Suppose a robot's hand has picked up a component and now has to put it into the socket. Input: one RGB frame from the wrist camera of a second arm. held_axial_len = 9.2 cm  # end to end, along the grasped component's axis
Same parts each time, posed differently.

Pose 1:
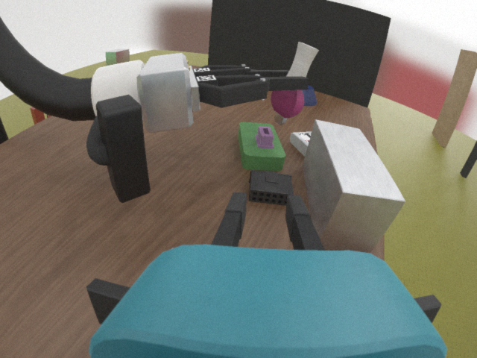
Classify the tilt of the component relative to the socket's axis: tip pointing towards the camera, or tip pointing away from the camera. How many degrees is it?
0°

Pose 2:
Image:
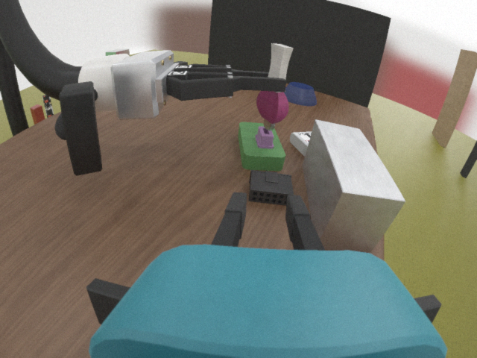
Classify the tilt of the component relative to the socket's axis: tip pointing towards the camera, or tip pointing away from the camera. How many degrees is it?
away, 2°

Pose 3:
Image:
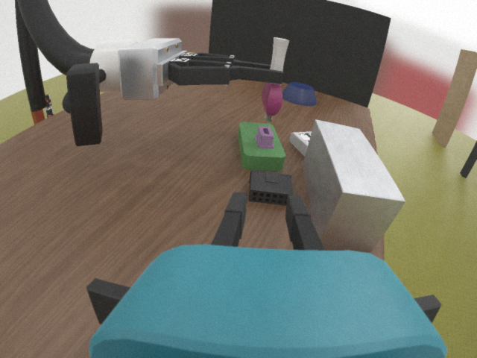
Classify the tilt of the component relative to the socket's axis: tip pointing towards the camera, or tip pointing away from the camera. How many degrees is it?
0°
